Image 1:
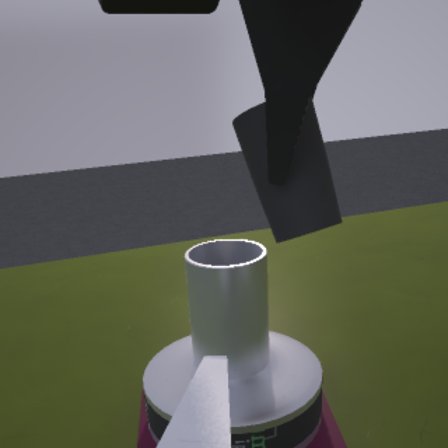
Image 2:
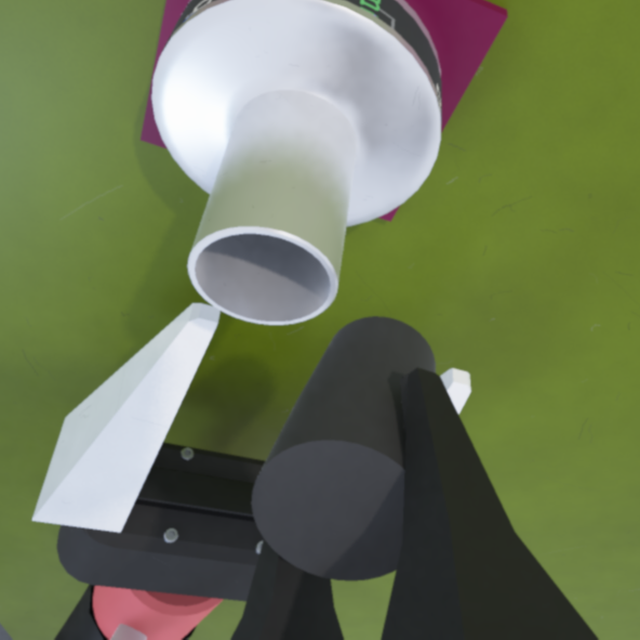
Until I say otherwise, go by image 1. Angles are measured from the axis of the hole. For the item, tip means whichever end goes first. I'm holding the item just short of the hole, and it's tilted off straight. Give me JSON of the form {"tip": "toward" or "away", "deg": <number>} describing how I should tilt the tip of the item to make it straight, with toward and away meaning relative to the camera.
{"tip": "away", "deg": 19}

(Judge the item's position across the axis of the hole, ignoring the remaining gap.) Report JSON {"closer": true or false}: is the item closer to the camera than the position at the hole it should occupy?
{"closer": true}

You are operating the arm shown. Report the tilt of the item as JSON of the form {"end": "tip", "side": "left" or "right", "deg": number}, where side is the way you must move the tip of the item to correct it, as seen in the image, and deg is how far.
{"end": "tip", "side": "left", "deg": 16}

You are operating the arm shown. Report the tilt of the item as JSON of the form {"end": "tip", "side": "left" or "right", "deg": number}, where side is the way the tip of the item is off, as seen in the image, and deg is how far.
{"end": "tip", "side": "right", "deg": 16}

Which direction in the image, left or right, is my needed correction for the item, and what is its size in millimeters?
Left, 30 mm

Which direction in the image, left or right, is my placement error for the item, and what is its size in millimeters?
Right, 30 mm
